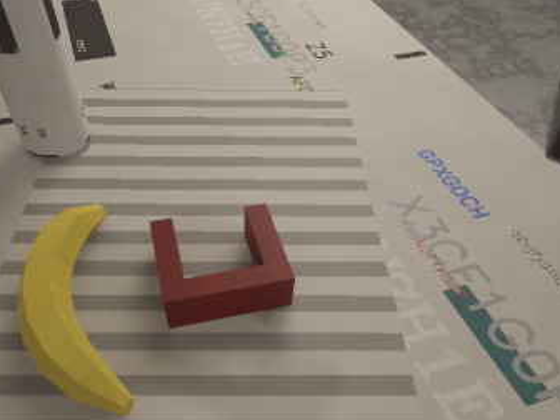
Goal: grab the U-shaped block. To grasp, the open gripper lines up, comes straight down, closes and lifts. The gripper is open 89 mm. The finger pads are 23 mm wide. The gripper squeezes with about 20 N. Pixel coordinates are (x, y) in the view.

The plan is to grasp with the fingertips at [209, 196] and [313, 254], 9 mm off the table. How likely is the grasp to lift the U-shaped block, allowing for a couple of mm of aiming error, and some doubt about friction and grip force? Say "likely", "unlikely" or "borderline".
borderline
